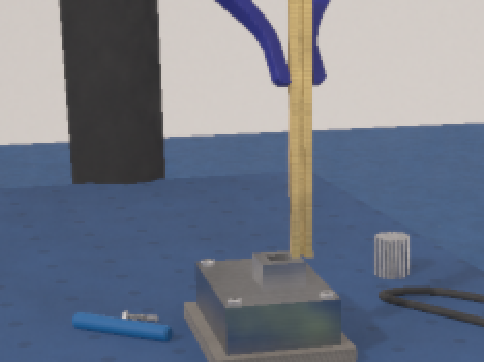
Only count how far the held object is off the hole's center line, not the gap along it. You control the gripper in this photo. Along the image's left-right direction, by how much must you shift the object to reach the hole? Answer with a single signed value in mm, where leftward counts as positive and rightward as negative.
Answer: +10.8 mm
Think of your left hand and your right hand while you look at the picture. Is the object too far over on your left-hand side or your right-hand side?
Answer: It's too far over on the right-hand side.
